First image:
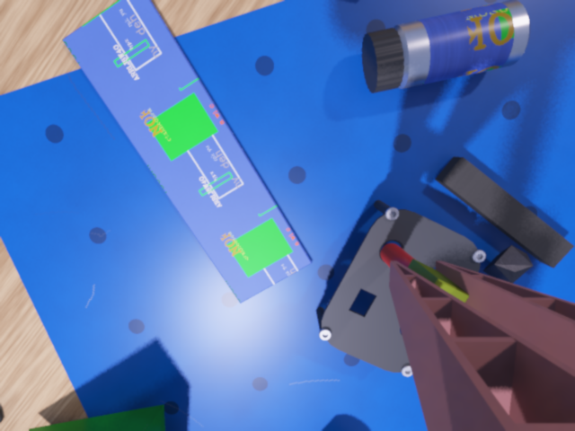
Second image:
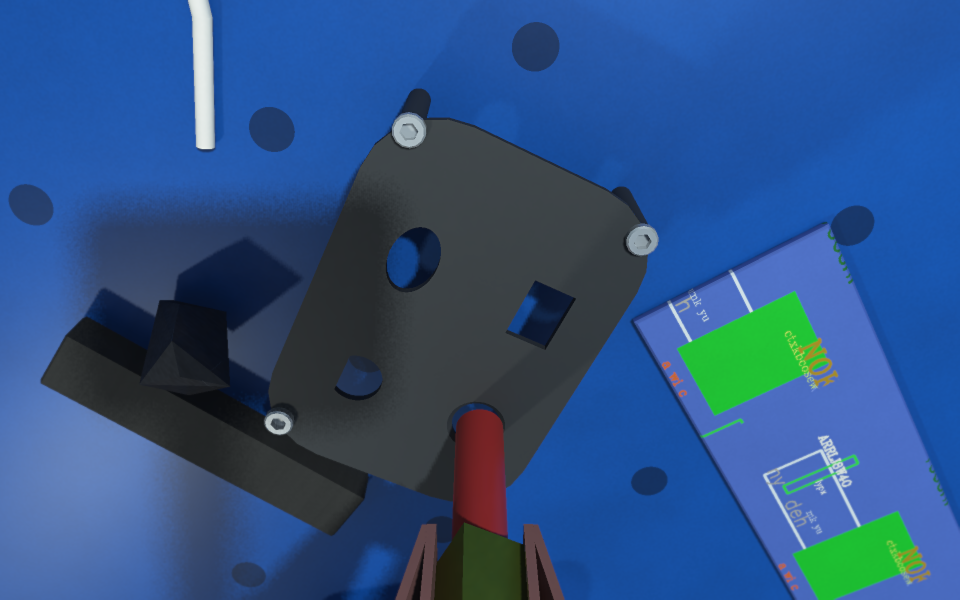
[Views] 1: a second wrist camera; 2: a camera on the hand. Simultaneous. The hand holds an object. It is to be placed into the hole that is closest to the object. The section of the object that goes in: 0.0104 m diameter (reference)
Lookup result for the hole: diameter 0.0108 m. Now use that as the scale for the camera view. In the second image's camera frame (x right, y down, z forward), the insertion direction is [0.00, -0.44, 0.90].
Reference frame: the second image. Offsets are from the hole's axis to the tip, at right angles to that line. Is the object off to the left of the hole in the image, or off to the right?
It's off to the right.
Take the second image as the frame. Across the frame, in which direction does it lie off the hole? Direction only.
right
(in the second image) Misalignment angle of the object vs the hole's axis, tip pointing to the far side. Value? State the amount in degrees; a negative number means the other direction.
-3
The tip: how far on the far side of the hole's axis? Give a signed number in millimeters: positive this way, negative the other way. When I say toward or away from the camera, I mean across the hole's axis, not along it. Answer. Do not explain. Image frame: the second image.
-0.3
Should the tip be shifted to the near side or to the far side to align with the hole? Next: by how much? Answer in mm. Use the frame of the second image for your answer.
Far side, 0.3 mm
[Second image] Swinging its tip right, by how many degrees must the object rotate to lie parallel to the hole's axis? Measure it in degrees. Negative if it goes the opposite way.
0
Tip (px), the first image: [391, 253]
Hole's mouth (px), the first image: [391, 252]
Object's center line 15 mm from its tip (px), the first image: [400, 262]
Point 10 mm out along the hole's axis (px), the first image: [398, 258]
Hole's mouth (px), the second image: [475, 426]
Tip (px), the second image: [479, 428]
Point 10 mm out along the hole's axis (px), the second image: [475, 454]
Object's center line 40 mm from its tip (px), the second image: [479, 571]
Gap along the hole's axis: 1.4 mm
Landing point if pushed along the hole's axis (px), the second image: [479, 424]
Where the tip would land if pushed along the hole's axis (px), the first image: [390, 252]
